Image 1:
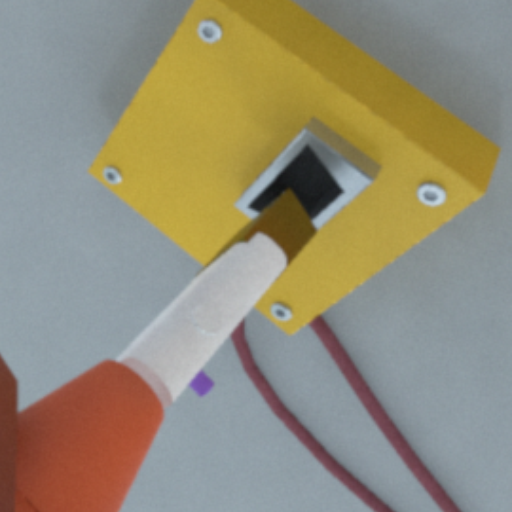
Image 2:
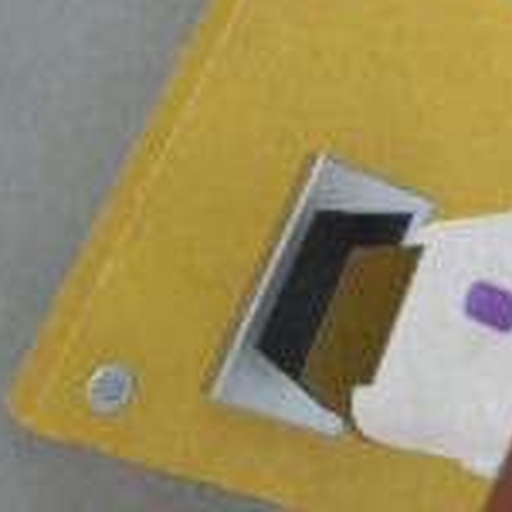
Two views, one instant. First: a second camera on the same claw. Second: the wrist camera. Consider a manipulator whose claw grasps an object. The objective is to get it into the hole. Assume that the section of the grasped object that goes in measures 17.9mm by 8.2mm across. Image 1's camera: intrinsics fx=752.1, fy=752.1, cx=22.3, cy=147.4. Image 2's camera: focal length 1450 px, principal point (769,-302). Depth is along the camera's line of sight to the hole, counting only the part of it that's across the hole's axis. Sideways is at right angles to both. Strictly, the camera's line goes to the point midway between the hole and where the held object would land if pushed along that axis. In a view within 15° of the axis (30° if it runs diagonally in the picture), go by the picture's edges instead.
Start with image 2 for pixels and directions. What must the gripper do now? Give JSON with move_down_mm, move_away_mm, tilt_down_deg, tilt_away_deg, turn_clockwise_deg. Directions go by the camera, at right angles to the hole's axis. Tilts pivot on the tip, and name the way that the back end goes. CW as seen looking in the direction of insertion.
{"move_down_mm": -1.8, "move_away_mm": 0.1, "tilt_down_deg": 9, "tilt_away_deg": -6, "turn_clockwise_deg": -2}
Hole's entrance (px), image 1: (298,194)
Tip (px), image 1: (281,226)
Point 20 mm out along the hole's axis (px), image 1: (256,260)
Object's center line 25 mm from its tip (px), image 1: (197,319)
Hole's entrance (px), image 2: (330,294)
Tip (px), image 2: (359,327)
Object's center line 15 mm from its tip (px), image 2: (440,329)
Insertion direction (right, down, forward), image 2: [-0.56, 0.20, 0.80]
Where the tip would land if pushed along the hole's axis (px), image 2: (321,311)
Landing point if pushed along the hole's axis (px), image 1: (304,190)
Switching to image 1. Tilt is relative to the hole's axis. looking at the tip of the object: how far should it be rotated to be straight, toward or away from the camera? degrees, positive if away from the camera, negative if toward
+8°
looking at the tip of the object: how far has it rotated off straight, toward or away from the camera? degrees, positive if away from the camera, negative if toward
-8°
